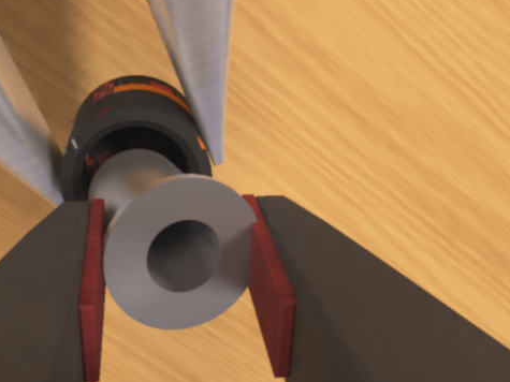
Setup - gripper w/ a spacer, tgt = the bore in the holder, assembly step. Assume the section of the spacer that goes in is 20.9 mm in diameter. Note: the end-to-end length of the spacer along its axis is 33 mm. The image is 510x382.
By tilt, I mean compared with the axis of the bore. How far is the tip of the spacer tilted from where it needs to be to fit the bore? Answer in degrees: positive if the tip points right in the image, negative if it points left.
-14°

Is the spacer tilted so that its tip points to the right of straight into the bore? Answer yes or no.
no

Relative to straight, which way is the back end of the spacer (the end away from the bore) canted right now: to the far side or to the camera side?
Camera side

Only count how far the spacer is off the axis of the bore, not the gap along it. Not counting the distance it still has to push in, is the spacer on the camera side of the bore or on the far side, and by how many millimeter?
On the far side, 1 mm.
